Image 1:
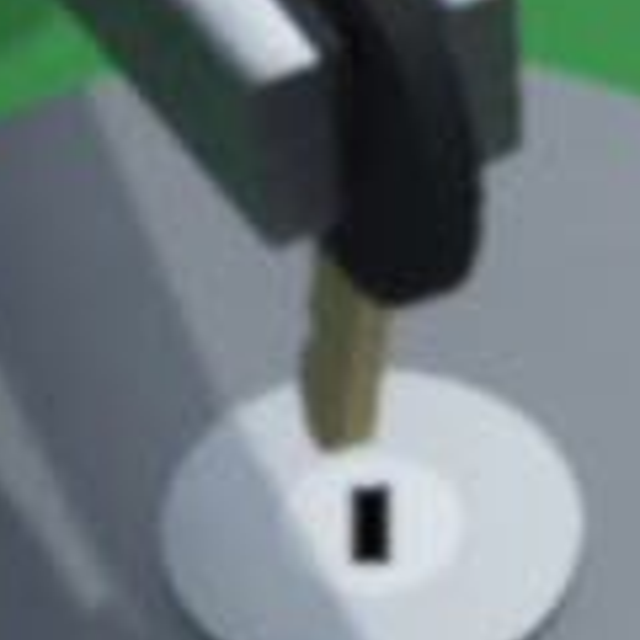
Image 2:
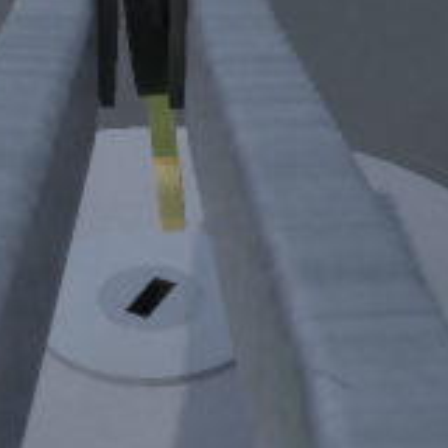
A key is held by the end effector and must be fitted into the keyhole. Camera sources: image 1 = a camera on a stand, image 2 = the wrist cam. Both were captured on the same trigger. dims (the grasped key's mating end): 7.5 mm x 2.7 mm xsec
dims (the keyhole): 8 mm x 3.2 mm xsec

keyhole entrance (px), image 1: x=370, y=525
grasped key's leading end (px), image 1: x=330, y=438
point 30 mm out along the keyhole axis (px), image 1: x=358, y=240
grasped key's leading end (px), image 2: x=174, y=226
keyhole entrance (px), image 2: x=151, y=297
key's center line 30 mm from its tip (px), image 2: x=147, y=2
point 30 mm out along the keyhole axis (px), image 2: x=148, y=94
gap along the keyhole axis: 11.2 mm
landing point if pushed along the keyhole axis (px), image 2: x=174, y=296
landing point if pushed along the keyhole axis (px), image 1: x=335, y=540

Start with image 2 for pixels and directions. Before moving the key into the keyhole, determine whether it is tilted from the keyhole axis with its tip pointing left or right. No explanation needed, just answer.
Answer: right

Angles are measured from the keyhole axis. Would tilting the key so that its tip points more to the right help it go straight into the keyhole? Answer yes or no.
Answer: no

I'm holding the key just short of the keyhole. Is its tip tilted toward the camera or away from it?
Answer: Toward the camera.

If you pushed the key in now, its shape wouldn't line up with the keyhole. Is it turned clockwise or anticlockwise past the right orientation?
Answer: It's turned anticlockwise past it.

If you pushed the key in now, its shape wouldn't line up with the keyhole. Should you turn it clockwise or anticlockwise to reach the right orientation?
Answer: Turn it clockwise.

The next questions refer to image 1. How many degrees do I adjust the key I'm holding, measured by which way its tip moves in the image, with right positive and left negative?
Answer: 6.5°

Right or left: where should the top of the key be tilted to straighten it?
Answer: left
